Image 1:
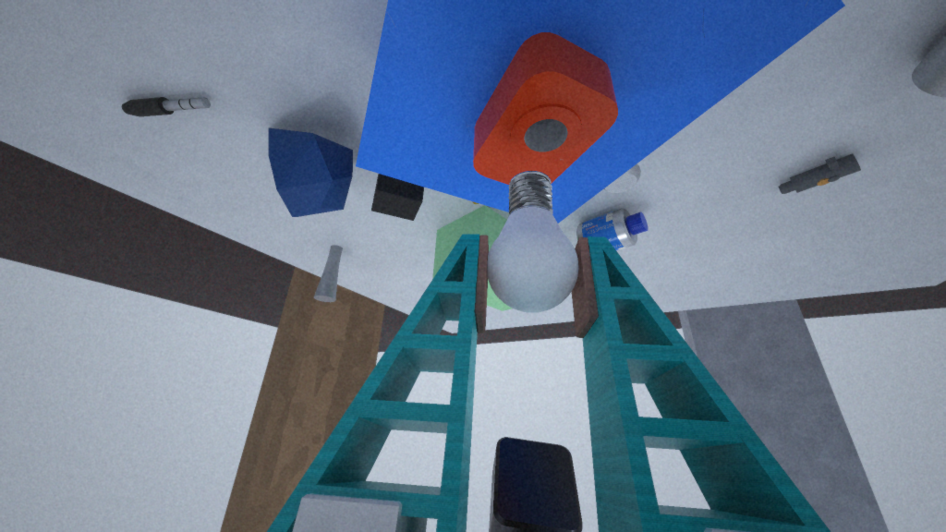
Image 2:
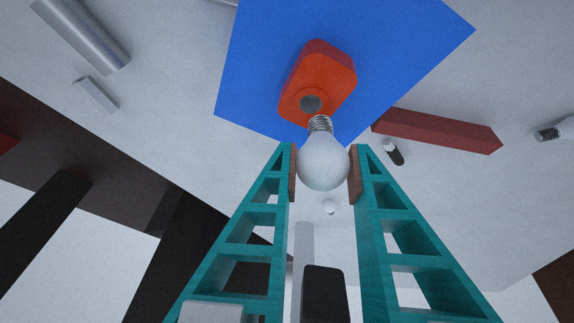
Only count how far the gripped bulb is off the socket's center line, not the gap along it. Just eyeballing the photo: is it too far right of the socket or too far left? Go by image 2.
It's too far right.
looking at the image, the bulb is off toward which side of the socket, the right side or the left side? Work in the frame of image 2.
the right side
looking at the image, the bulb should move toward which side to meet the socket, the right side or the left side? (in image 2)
the left side
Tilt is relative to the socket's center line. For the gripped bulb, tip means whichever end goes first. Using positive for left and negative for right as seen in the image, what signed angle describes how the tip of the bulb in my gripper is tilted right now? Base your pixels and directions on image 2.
2°
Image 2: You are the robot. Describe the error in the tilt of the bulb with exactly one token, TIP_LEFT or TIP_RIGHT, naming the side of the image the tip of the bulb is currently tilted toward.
TIP_LEFT
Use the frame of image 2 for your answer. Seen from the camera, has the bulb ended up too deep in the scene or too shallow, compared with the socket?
Too shallow
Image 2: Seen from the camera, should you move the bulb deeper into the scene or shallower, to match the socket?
Deeper
